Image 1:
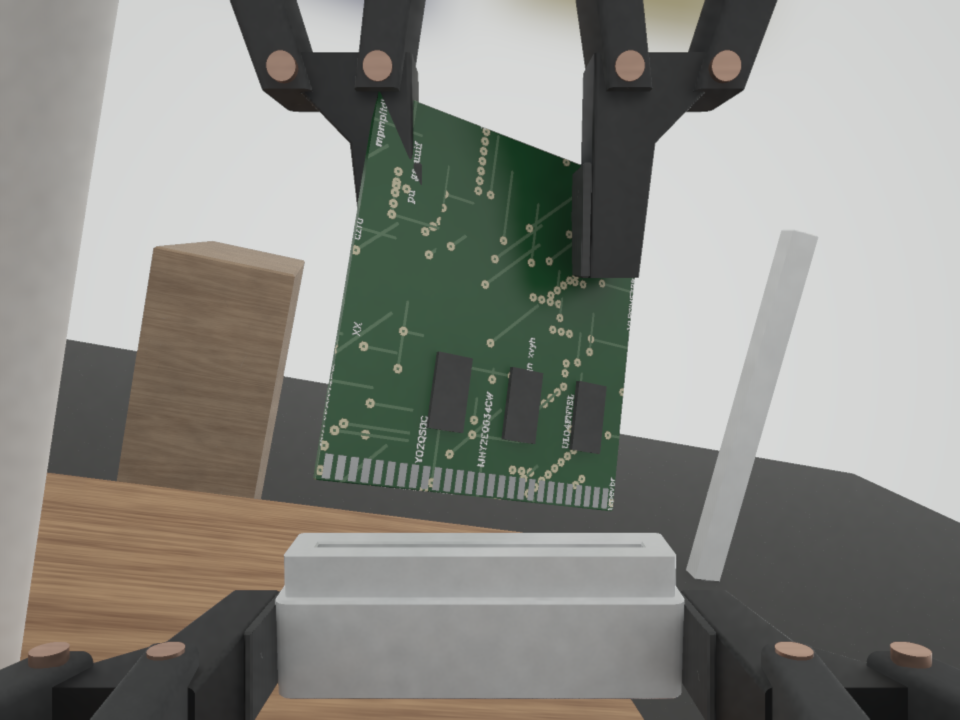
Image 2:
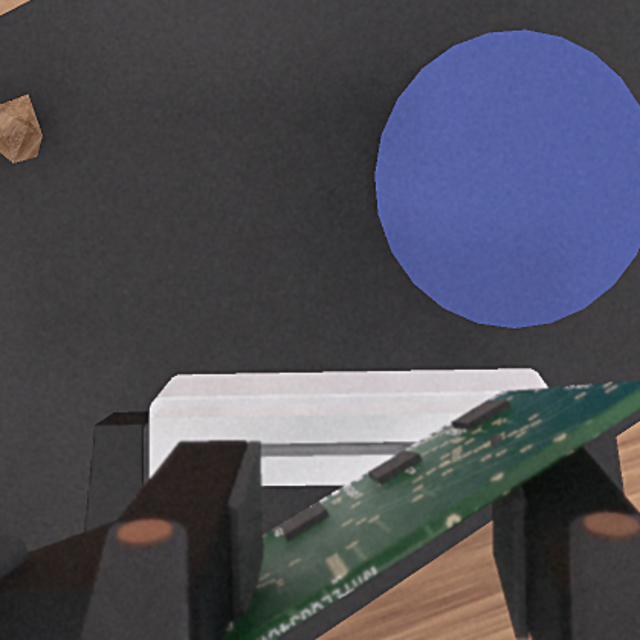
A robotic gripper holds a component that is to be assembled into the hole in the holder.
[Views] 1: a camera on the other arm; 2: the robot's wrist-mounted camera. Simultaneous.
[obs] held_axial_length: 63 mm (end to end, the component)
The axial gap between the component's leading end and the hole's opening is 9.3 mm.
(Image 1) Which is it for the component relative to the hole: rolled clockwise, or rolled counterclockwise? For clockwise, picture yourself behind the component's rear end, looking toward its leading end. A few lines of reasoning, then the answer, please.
Across its leading end, its midline runs from (319, 480) to (606, 510)
Matched to the hole, that would run from (317, 476) to (638, 517)
So it's rolled about 27° counterclockwise
Answer: counterclockwise
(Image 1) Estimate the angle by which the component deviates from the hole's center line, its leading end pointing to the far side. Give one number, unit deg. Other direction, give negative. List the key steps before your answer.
If it were straight, the component would be seen about 73° from end-on
It's seen about 87° from end-on
Its rear end leans 87 - 73 = 14° to the far side, so its leading end points to the near side
Answer: -14
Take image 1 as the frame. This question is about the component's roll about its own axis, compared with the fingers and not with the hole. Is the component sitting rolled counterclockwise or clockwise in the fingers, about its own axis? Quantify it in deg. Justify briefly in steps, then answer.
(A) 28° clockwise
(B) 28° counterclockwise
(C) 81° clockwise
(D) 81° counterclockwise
Across its leading end, its midline runs from (319, 480) to (606, 510)
Square in the fingers, that would run from (318, 476) to (639, 518)
So it's rolled about 28° counterclockwise
Answer: B
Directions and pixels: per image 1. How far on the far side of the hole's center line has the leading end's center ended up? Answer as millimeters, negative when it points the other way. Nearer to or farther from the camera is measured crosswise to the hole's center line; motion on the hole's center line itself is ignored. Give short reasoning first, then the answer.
Image 1: leading end at (478, 497), hole at (479, 544)
Image 2: leading end at (349, 488), hole at (352, 449)
Let g be the gap along the axis, d the offset away from image 1's camera, and s the offset to the right in image 1
s ≈ -0.3 mm
In image 1 it looks 7.6 mm out along the axis: 0.93 g + 0.35 d = 7.6
In image 2 it looks 5.6 mm out along the axis: 0.28 g - 0.96 d - 0.07 s = 5.6
Solving: g = 9.3 mm, d = -3.1 mm
Answer: -3.1
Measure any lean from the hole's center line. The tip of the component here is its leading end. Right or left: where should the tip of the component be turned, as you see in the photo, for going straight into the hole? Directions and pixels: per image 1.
right
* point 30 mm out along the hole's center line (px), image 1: (479, 371)
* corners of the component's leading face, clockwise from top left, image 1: (317, 479), (603, 510), (609, 511), (320, 480)
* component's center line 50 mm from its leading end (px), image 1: (514, 212)
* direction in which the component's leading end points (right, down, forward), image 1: [-0.13, 0.98, -0.15]
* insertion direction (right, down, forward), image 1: [0.00, 1.00, 0.10]
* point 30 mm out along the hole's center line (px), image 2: (348, 518)
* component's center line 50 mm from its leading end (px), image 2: (399, 522)
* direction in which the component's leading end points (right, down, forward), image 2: [-0.10, 0.29, 0.95]
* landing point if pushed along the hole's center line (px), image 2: (350, 469)
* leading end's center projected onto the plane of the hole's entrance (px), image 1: (478, 551)
